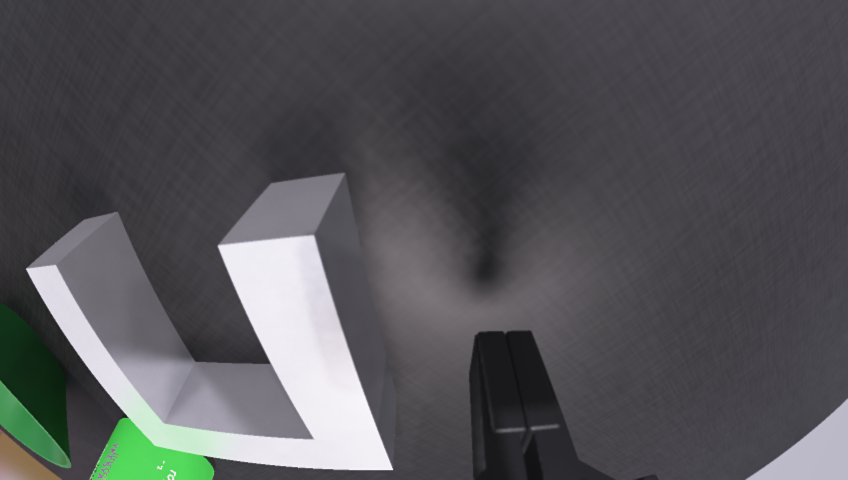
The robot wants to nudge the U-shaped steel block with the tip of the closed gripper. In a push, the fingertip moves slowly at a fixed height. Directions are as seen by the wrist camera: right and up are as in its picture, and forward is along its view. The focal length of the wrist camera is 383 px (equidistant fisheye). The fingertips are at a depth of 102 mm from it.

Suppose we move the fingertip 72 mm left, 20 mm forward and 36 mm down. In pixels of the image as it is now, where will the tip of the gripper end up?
(285, 426)

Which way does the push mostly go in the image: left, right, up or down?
left

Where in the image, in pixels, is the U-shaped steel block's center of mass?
(225, 367)

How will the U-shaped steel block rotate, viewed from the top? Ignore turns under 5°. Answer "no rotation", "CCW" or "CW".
CW

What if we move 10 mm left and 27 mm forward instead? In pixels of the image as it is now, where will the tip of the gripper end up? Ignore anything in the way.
(456, 333)

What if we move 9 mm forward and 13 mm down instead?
(492, 387)

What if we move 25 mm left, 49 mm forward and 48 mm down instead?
(415, 427)

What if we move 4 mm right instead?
(512, 355)

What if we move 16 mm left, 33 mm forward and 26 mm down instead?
(438, 396)

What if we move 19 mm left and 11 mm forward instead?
(431, 346)

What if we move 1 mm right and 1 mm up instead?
(502, 351)
